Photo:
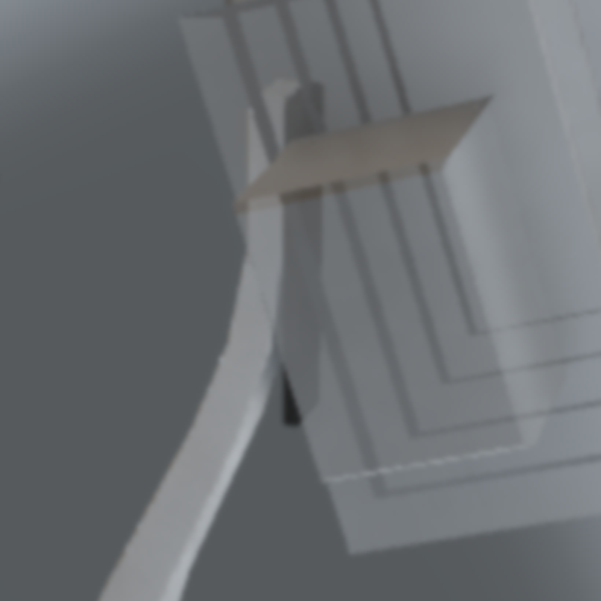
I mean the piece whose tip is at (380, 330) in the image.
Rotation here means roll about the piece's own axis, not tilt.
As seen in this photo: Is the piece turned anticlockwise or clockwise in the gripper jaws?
anticlockwise
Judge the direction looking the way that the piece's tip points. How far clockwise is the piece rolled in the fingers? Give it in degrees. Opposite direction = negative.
19
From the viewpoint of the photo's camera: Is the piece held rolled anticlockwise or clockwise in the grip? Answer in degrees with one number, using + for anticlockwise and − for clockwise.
19
